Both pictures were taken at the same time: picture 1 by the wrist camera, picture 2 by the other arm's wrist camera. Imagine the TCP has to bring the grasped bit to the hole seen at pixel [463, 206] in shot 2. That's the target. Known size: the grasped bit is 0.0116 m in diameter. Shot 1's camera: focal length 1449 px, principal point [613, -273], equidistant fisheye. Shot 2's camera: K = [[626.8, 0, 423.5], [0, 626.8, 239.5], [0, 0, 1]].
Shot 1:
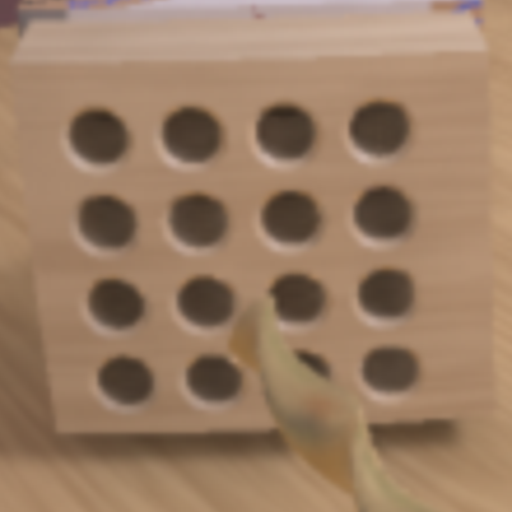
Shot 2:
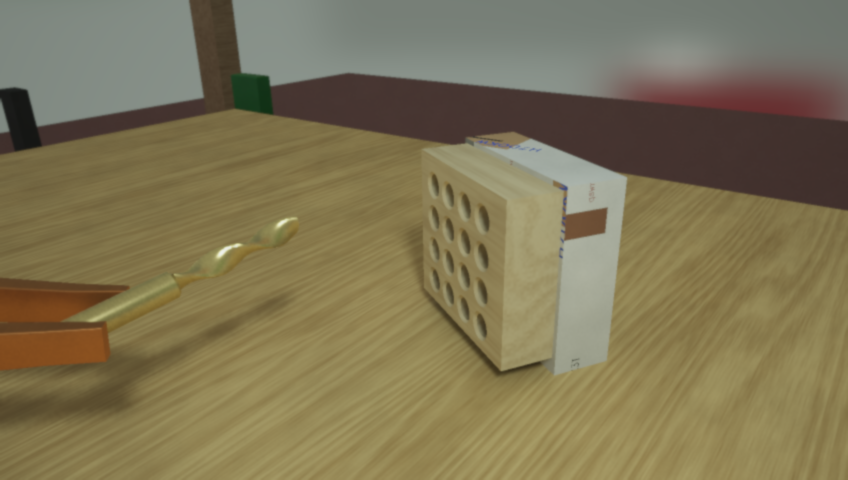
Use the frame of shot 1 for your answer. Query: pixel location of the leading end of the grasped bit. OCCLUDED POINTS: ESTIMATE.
[251, 325]
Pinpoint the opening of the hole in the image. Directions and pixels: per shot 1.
[285, 135]
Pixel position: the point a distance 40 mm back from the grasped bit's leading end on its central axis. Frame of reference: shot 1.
[377, 490]
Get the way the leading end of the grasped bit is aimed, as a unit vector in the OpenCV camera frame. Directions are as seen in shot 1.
[-0.58, -0.22, 0.78]
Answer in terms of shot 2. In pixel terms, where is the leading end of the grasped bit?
[295, 225]
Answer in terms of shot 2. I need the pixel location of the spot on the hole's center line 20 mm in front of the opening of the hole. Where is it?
[426, 212]
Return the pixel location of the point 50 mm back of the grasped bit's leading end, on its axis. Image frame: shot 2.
[194, 273]
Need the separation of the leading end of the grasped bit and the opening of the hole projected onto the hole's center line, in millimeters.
81.8 mm
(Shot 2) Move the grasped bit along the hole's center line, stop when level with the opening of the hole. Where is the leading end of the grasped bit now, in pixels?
[457, 200]
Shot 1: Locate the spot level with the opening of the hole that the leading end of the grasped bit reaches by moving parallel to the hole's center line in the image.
[248, 130]
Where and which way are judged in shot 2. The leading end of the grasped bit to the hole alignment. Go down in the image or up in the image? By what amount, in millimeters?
down, 3.8 mm
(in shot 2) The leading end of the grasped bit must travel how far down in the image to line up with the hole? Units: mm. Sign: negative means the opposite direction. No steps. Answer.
3.8
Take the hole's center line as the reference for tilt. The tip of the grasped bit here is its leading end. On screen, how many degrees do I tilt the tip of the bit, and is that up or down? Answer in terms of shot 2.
15.7°, down
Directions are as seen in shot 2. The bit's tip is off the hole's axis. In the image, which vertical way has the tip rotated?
Up
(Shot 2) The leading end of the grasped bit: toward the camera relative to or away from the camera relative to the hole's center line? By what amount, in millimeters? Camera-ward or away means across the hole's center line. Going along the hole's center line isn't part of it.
away, 6.4 mm
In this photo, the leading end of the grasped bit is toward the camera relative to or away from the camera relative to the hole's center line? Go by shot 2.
away
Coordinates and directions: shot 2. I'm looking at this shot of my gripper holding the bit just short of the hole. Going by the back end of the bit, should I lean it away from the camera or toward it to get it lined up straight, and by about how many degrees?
Away from the camera, 18.1°
